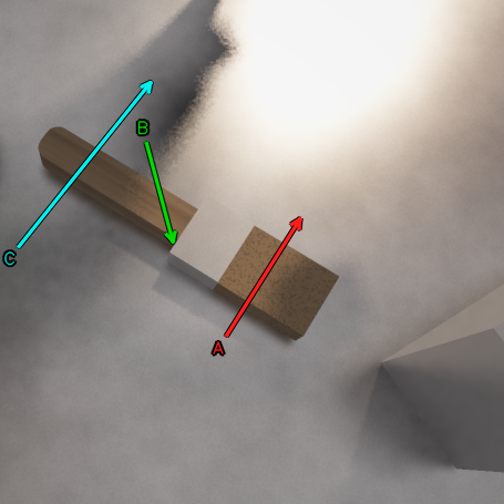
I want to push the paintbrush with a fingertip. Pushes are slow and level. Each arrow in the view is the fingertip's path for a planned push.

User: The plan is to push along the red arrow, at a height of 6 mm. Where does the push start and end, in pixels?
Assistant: From [226, 335] to [300, 219]

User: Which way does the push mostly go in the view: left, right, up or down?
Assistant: up

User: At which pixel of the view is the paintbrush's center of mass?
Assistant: [192, 232]

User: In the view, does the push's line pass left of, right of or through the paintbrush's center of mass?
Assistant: Right of it

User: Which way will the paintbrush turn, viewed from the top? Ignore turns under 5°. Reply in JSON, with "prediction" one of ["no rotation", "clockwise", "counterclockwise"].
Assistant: {"prediction": "counterclockwise"}
